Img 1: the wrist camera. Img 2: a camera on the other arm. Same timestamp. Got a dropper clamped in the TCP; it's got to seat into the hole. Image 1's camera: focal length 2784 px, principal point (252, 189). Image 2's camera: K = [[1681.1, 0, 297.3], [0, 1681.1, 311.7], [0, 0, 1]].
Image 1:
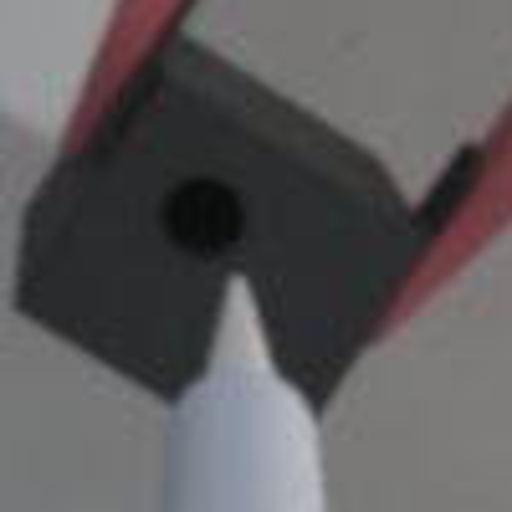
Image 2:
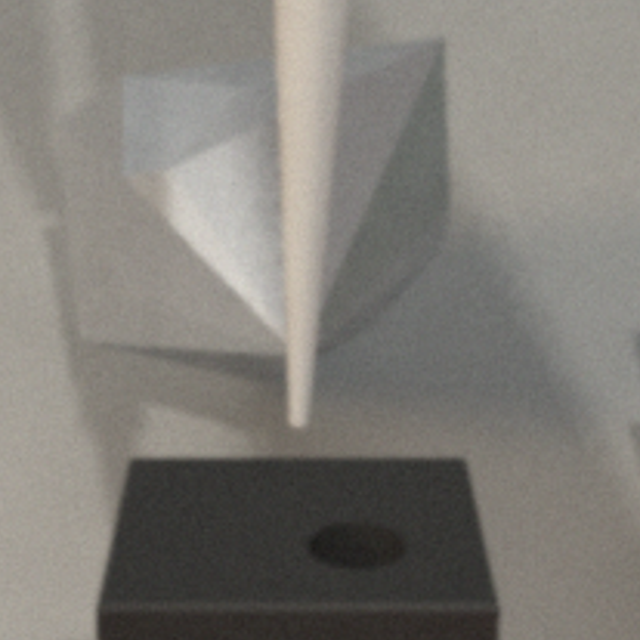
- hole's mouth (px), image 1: (202, 217)
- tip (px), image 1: (237, 284)
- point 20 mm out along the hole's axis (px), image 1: (212, 258)
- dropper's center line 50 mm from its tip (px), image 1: (240, 434)
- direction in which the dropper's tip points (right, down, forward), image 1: [-0.01, -0.20, 0.98]
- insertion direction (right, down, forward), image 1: [-0.06, -0.17, 0.98]
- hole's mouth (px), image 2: (357, 545)
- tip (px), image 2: (299, 423)
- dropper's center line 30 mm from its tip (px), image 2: (310, 65)
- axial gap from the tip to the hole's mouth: 10 mm
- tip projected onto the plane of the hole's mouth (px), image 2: (299, 532)
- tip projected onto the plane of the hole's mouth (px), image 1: (231, 263)
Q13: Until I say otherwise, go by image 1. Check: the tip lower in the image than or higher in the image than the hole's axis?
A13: lower
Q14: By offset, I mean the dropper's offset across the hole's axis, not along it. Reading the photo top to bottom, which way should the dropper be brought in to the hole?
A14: Toward the top
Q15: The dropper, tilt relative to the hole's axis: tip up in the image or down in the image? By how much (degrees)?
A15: up, 1.4°
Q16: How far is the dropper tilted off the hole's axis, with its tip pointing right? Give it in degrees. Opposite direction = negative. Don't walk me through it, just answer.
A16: 2.9
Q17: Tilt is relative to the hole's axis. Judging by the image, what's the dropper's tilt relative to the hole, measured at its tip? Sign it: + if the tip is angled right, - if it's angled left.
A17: 2.9°
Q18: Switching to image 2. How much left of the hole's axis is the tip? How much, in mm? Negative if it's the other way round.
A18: 5
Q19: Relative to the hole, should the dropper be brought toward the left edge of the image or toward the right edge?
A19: It should be brought toward the right edge.
